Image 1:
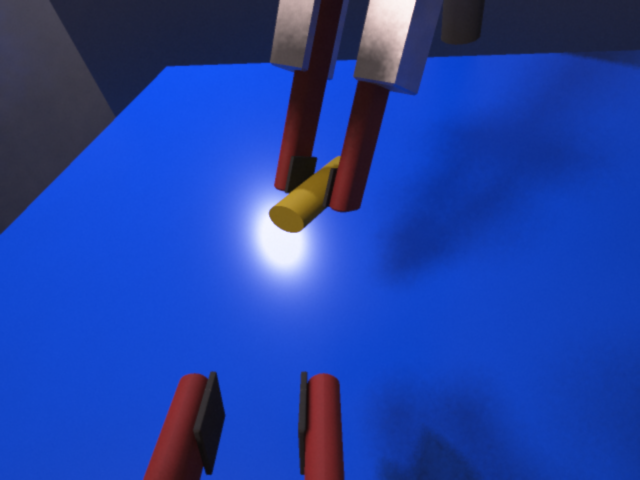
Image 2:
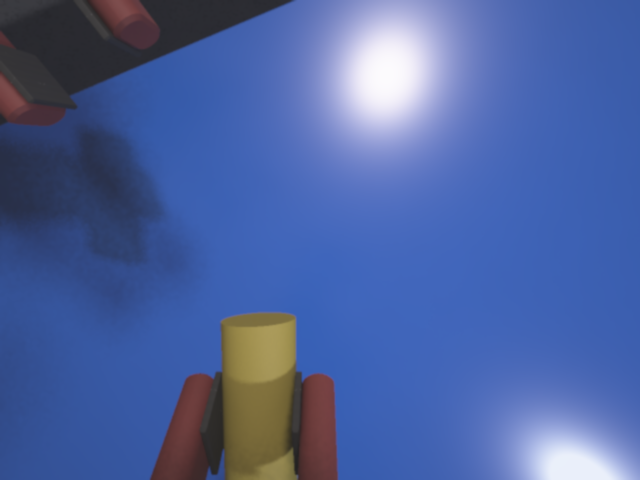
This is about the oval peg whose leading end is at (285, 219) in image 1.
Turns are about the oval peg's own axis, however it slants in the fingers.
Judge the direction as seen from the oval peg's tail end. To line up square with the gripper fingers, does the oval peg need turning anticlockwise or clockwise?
Anticlockwise
